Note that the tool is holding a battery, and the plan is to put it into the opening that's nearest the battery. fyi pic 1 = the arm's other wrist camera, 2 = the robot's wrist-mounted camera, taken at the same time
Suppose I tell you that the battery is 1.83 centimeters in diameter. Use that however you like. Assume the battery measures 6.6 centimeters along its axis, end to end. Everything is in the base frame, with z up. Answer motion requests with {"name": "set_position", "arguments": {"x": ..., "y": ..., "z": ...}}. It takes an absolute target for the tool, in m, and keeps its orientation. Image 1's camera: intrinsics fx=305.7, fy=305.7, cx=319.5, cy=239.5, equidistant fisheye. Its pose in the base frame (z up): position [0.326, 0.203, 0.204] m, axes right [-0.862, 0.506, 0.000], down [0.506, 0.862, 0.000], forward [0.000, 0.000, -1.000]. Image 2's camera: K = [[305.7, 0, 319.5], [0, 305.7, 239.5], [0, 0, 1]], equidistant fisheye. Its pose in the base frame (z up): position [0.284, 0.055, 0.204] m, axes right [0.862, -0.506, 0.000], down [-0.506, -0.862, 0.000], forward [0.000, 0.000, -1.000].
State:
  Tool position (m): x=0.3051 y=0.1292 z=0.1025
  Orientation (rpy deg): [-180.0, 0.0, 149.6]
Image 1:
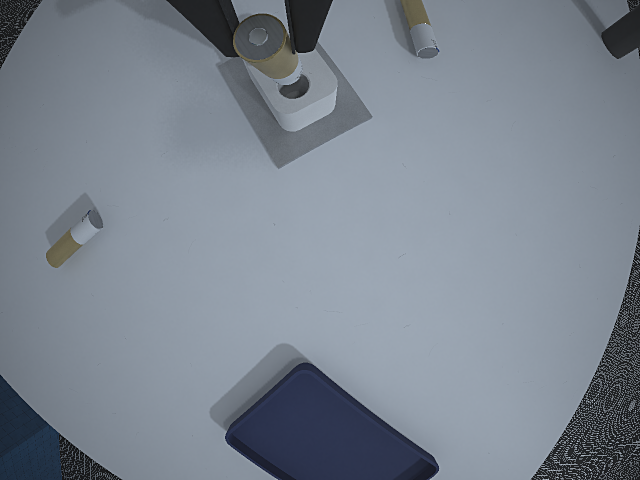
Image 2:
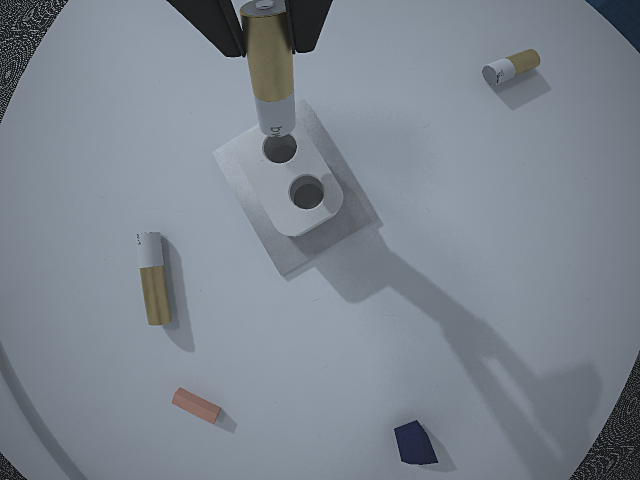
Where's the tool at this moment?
x=0.3051 y=0.1292 z=0.1025

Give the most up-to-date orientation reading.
[-180.0, 0.0, 149.6]

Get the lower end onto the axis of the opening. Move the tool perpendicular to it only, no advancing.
{"name": "set_position", "arguments": {"x": 0.3014, "y": 0.1265, "z": 0.1025}}
